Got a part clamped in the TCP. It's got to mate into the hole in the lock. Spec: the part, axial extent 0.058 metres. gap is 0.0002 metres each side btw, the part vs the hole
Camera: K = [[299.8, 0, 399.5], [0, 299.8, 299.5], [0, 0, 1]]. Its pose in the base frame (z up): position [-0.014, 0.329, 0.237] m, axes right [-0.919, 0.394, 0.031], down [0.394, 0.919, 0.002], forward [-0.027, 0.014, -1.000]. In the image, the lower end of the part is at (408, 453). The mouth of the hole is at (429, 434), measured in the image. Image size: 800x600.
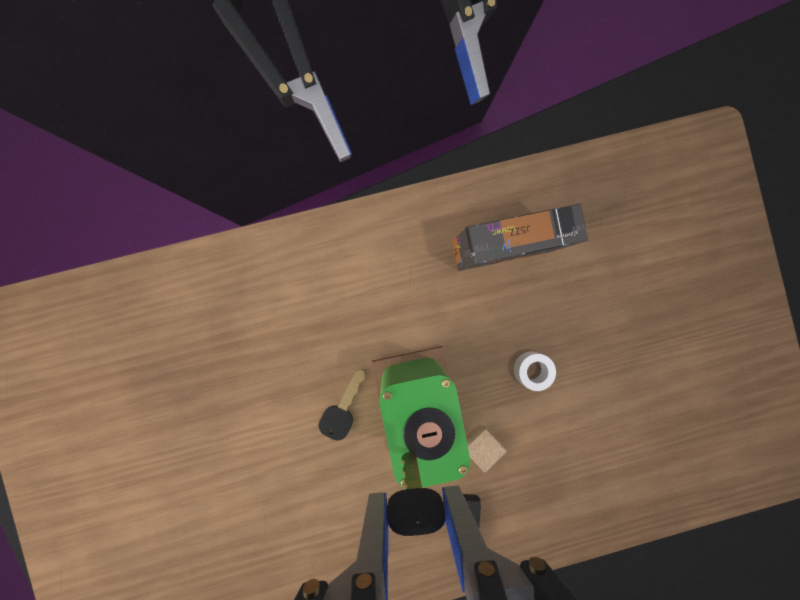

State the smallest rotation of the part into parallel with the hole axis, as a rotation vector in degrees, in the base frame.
[1, 0, 0]
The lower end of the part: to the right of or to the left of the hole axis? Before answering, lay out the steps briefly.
Tip at (408, 453), hole at (429, 434)
Gap along the axis ≈ 0.2 mm
Pushed straight in, it lands at (408, 453)
Its miss has a component of 24.6 px to the left
Scale that way ≈ 1.71 px/mm
Offset = 24.6 / 1.71 = 14.4 mm
Final answer: Left
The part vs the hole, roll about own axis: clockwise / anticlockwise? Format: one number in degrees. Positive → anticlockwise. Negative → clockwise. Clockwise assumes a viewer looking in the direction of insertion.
-7
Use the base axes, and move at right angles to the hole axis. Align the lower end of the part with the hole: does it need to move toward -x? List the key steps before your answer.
Move to the right ≈ 14.3 mm, along [-0.98, 0.21, 0.00]
Move further from the camera ≈ -8.2 mm, along [0.21, 0.98, 0.00]
x: 14.3 × -0.98 + -8.2 × 0.21 = -15.7 mm
Final answer: Yes
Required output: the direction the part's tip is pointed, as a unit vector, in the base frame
[0.01, -0.01, -1.00]
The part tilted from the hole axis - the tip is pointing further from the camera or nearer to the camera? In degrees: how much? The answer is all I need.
Nearer, 1 degree
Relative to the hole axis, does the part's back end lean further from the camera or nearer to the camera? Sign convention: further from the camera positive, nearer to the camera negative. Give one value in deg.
1
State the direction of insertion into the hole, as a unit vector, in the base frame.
[0.00, 0.00, -1.00]
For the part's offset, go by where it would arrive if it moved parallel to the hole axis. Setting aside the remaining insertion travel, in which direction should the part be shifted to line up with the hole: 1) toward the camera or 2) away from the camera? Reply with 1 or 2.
1
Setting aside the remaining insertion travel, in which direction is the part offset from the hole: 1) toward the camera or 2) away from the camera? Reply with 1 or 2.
2
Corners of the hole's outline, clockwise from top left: (421, 434), (436, 431), (437, 435), (422, 438)
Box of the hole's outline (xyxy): [421, 431, 437, 438]
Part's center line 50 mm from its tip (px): (416, 516)
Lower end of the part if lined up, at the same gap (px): (429, 434)
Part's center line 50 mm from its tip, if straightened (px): (415, 515)
